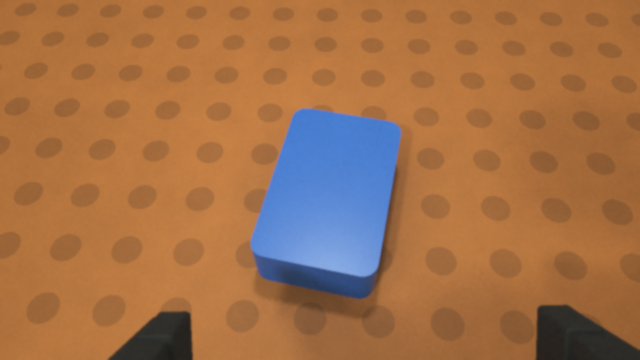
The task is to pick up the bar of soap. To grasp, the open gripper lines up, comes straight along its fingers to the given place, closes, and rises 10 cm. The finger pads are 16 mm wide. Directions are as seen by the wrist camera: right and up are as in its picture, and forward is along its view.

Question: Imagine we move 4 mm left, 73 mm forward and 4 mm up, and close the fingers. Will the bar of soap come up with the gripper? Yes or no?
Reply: No
